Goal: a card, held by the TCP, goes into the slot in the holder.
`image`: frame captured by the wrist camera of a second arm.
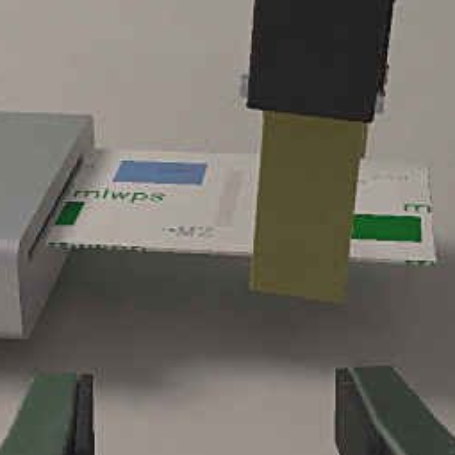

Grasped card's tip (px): [71, 193]
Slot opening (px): [58, 203]
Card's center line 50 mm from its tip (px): [276, 202]
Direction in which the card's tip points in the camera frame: [-0.98, -0.03, 0.18]
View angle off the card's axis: 77°
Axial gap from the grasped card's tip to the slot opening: 2 mm
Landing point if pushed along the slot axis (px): [61, 192]
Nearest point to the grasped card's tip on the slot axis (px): [68, 203]

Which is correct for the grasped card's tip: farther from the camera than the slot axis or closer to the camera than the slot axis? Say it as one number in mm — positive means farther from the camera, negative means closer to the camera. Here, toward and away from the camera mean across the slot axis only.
2

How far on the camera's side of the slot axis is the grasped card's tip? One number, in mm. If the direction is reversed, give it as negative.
-2

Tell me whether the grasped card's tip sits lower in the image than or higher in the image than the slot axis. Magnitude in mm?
Higher, 2 mm

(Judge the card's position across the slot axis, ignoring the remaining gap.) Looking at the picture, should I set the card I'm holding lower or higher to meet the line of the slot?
lower
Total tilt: 0°
